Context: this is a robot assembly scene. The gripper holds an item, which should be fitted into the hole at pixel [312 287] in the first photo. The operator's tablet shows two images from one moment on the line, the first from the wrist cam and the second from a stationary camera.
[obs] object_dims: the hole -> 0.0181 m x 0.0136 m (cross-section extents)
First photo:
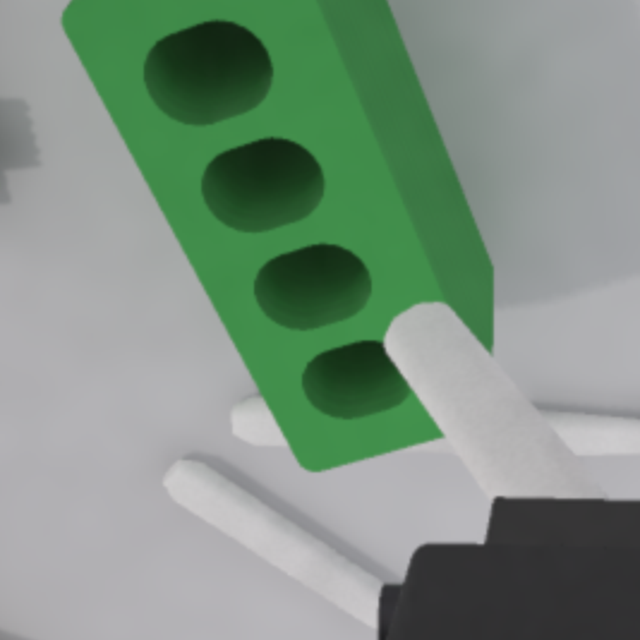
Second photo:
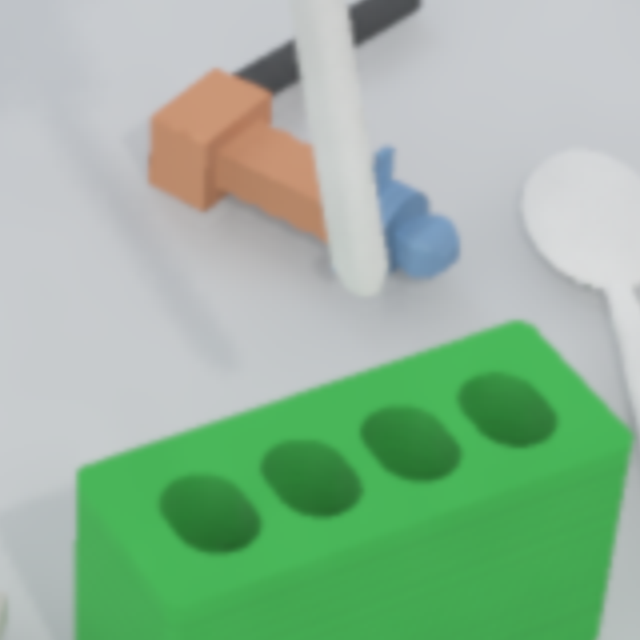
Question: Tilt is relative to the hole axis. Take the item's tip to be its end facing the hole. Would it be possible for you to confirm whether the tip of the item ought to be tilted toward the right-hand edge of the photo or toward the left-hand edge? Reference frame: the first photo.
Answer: It ought to be tilted toward the right-hand edge.
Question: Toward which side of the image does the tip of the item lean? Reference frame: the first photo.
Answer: Left
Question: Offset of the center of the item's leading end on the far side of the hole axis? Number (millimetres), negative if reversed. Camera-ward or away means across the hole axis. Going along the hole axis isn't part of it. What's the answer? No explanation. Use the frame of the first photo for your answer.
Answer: -8.6
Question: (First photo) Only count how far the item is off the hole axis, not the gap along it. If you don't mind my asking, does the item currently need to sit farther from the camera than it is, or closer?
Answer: farther
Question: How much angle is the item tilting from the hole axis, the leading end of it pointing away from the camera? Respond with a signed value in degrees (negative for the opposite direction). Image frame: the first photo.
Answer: +13
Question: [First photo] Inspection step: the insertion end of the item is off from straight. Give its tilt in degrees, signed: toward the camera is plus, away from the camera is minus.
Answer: -13°
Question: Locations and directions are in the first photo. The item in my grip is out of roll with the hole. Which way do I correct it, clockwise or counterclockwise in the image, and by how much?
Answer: Clockwise, by 5°.
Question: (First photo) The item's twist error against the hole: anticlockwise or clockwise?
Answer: The twist error is anticlockwise.
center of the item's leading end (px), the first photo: (411, 321)
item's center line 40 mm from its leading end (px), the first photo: (509, 448)
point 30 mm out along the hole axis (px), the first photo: (288, 401)
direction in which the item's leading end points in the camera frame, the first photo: [-0.31, -0.44, 0.84]
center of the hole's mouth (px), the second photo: (410, 443)
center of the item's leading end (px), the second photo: (364, 289)
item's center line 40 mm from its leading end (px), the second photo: (324, 45)
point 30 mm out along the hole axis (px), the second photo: (426, 296)
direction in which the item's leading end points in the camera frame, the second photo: [0.17, 0.89, 0.42]
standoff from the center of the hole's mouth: 18.5 mm
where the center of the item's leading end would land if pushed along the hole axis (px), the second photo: (355, 377)
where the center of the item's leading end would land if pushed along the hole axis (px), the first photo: (418, 255)
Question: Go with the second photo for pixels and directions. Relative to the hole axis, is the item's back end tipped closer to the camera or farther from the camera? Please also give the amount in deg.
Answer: farther, 17°
